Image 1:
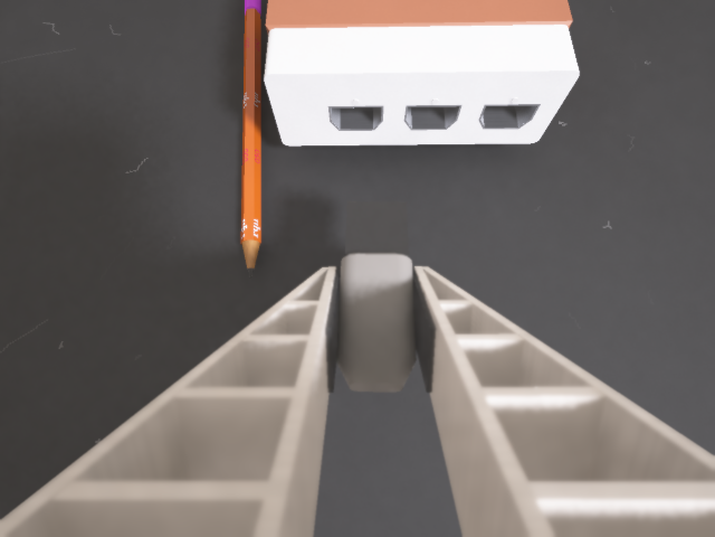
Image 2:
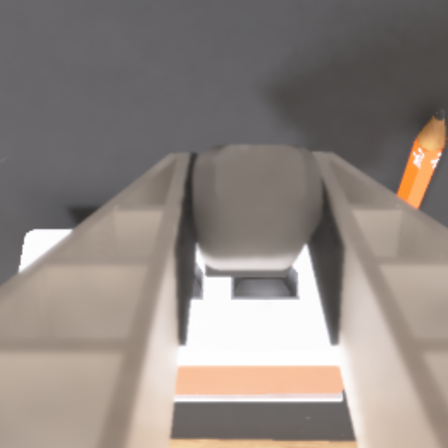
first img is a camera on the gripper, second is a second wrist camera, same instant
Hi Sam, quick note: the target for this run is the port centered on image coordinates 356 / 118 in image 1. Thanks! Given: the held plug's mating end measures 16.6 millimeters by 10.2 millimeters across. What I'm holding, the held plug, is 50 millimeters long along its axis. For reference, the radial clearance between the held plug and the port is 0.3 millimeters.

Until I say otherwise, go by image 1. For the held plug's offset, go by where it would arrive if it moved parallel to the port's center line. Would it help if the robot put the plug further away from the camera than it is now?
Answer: Yes
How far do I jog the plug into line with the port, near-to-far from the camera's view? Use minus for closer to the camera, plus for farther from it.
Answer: +8 mm
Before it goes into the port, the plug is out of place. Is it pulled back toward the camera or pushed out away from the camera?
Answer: Pulled back
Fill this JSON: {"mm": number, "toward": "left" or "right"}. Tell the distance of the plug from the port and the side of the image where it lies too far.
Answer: {"mm": 6, "toward": "right"}
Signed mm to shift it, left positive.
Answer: 6 mm
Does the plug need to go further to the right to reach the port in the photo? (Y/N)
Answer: N
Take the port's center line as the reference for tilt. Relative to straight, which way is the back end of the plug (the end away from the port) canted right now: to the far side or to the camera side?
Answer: Camera side
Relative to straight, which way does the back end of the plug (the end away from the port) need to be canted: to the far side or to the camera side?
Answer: Far side
